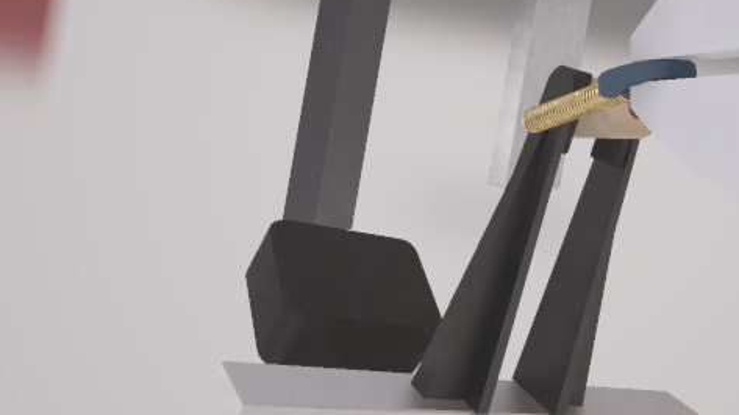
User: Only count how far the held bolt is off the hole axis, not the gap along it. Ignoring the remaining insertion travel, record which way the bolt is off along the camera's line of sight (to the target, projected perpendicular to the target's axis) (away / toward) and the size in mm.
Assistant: Toward, 28 mm
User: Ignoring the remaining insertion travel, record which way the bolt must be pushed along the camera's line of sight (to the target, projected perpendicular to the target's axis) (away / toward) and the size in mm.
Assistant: Away, 28 mm
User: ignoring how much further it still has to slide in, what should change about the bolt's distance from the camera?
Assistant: make it farther
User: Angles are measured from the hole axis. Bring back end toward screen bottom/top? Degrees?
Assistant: Toward screen bottom, 10.7°
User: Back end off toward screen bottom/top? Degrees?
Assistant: Toward screen top, 10.7°
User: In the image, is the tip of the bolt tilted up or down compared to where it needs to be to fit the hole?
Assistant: down
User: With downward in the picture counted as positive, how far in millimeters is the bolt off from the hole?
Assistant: +3 mm
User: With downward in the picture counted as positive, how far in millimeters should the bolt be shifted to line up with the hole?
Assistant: -3 mm
